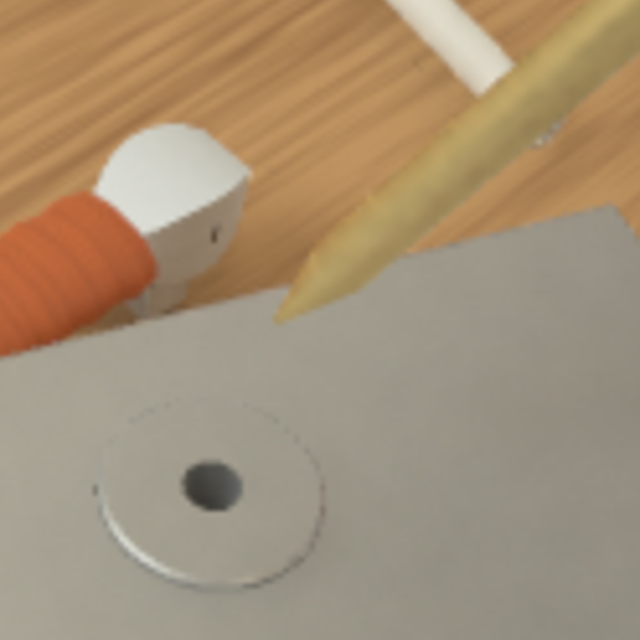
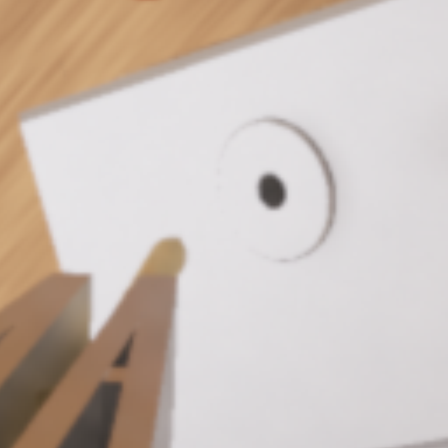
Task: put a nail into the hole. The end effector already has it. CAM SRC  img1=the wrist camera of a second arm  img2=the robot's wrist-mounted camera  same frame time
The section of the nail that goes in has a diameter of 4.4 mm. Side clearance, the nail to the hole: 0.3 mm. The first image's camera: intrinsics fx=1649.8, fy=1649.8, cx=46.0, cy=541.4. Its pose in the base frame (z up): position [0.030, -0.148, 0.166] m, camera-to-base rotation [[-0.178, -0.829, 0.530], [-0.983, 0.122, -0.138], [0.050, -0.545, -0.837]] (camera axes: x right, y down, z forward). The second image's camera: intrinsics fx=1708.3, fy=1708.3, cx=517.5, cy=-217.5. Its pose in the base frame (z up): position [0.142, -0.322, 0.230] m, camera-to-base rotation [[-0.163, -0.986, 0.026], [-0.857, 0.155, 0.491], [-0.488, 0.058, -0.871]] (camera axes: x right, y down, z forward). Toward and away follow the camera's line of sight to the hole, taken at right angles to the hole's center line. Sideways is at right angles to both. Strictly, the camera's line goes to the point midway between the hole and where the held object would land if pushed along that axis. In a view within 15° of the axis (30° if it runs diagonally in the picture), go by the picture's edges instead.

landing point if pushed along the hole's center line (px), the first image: (235, 485)
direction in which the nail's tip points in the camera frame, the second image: [-0.03, -0.04, 1.00]
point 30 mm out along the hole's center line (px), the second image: (108, 262)
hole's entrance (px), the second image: (271, 191)
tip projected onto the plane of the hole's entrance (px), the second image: (283, 192)
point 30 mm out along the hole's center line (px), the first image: (274, 221)
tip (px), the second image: (178, 238)
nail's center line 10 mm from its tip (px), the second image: (163, 265)
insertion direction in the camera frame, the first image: [-0.05, 0.55, 0.84]
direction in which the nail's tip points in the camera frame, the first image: [-0.55, 0.48, 0.68]
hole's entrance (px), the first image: (212, 485)
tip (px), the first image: (276, 320)
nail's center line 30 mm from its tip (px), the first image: (613, 26)
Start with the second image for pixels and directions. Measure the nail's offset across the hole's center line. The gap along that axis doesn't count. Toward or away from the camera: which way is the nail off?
Toward the camera
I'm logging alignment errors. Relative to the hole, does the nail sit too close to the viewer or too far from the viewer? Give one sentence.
It sits too close to the viewer.
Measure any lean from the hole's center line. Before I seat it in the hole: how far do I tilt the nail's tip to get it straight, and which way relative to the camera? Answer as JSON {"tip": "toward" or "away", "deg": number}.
{"tip": "toward", "deg": 29}
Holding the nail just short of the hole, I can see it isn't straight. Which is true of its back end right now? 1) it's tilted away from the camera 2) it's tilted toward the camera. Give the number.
2
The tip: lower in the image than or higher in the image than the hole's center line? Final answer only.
lower
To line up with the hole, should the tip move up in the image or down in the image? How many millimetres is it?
up, 1 mm
